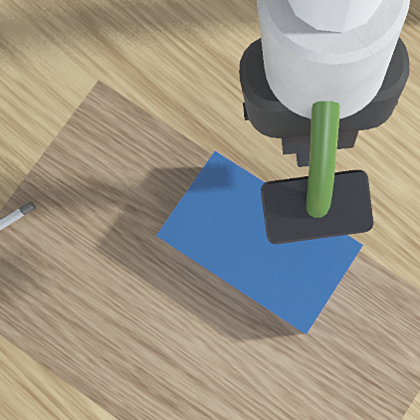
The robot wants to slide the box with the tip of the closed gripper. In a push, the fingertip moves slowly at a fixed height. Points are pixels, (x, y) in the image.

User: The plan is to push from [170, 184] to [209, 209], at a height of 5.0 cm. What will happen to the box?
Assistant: It slides along with almost no turn.
